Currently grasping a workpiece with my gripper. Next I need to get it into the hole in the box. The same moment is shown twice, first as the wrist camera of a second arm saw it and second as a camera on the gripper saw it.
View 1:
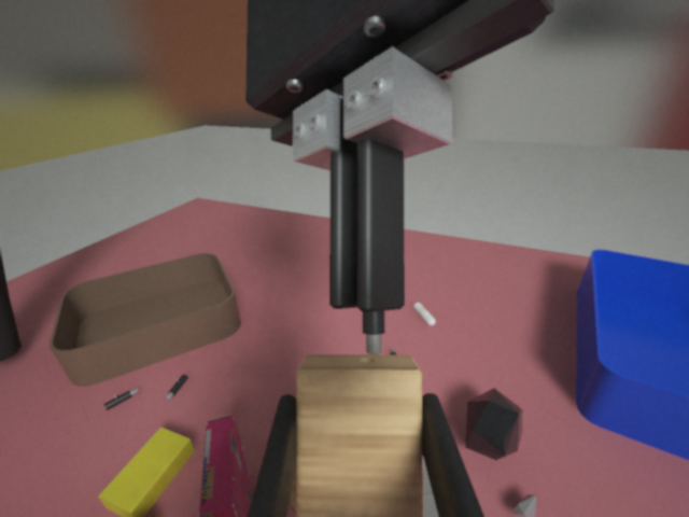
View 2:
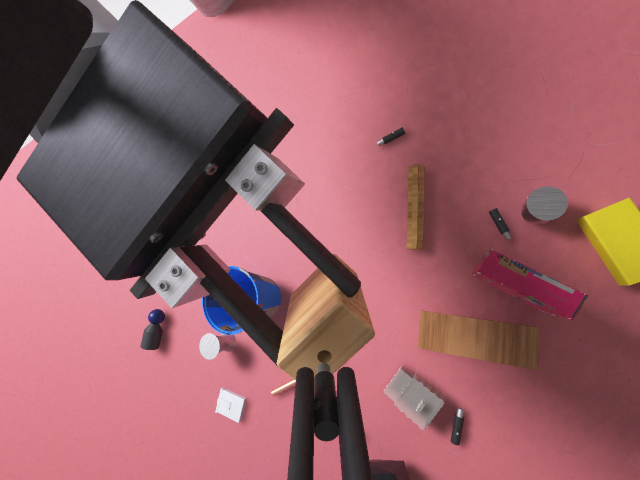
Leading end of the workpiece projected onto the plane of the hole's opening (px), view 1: [374, 358]
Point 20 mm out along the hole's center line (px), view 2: [325, 399]
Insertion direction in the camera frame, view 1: [0.00, 1.00, -0.03]
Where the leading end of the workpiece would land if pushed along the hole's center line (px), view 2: [323, 365]
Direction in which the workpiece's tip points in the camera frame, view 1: [0.02, 1.00, -0.04]
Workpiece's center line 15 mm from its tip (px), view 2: [325, 400]
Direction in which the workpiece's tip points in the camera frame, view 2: [-0.02, -0.25, 0.97]
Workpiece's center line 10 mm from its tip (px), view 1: [373, 318]

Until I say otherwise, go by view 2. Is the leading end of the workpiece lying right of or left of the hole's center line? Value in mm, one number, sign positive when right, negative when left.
-0.3
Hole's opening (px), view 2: [324, 356]

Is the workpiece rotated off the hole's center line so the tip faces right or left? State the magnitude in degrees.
Left, 1.1 degrees

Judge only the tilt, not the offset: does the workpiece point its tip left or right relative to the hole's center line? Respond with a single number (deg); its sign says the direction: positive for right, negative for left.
-1.1

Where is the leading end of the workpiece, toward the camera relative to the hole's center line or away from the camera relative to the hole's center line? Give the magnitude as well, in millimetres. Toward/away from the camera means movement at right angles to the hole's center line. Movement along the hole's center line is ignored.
Away, 3.4 mm

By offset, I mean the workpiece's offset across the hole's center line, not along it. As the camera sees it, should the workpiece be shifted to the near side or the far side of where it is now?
the near side
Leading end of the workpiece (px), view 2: [323, 368]
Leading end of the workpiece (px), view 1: [374, 352]
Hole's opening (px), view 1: [365, 360]
